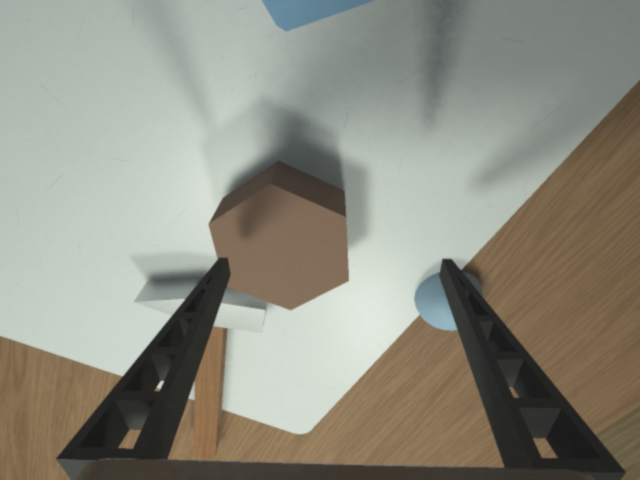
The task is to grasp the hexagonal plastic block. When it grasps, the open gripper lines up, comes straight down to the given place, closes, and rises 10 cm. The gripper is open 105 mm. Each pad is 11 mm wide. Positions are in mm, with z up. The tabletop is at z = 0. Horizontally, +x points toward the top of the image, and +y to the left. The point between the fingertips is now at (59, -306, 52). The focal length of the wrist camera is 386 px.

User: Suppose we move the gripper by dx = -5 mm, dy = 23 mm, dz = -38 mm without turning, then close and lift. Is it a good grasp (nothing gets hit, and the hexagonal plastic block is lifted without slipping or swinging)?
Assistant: Yes.
